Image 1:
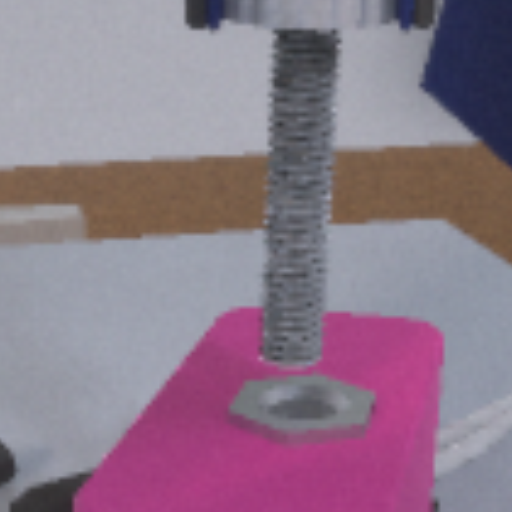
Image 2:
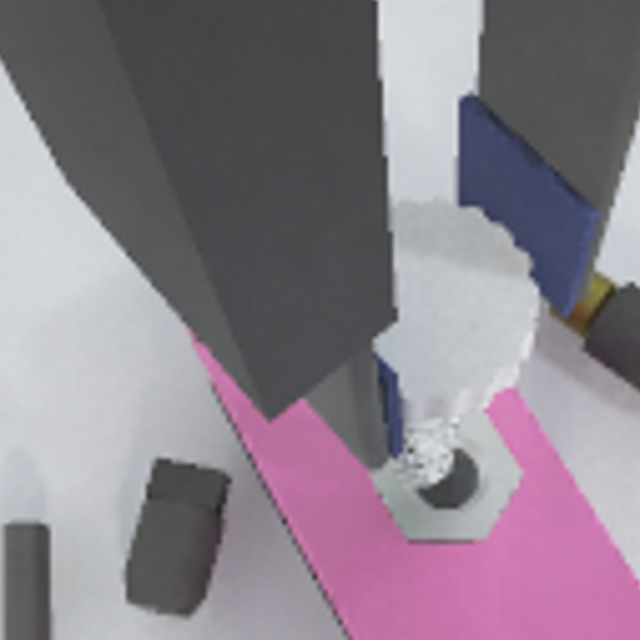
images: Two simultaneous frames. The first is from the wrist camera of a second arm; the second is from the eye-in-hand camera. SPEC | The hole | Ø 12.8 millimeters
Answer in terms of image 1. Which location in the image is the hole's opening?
(302, 401)

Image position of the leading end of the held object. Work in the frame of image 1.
(290, 356)

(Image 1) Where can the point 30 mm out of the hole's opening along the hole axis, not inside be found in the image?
(307, 245)

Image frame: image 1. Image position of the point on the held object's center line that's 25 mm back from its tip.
(297, 227)

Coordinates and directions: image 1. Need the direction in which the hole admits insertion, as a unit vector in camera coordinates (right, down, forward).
[0.01, 0.90, 0.43]

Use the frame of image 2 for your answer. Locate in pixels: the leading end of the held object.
(421, 456)

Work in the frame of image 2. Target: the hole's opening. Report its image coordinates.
(445, 474)

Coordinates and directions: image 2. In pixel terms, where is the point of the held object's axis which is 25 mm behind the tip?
(423, 411)

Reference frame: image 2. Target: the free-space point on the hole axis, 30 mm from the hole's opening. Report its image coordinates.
(443, 420)

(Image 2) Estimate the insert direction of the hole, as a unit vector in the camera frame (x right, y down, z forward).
[0.02, 0.35, 0.94]

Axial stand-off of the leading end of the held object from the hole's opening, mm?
7.5 mm

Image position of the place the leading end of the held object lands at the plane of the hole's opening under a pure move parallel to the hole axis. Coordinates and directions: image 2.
(423, 468)

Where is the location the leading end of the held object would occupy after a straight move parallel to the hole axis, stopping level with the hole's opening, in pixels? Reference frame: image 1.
(289, 393)

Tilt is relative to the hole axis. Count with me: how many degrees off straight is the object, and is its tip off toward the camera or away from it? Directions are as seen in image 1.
2.1 degrees, away from the camera.

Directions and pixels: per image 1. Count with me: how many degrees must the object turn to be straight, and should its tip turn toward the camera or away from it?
2.1 degrees, toward the camera.

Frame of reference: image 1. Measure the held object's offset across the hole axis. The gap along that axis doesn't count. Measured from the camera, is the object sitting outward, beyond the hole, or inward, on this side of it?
Outward
